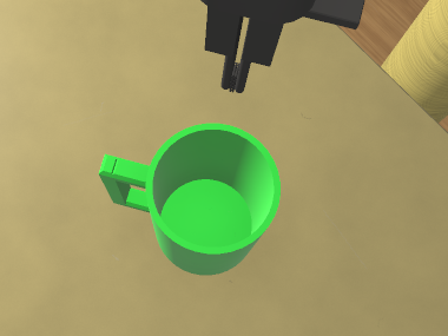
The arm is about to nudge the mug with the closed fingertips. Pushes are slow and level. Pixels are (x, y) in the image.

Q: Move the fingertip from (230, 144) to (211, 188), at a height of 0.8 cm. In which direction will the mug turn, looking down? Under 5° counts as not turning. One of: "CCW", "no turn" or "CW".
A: no turn
